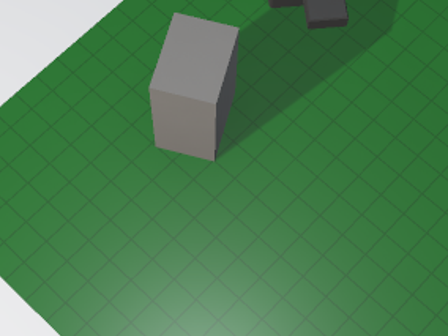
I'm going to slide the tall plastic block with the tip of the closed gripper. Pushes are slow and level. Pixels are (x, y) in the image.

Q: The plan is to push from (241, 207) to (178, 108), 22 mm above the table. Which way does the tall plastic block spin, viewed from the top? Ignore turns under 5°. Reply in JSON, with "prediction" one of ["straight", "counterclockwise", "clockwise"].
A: {"prediction": "clockwise"}
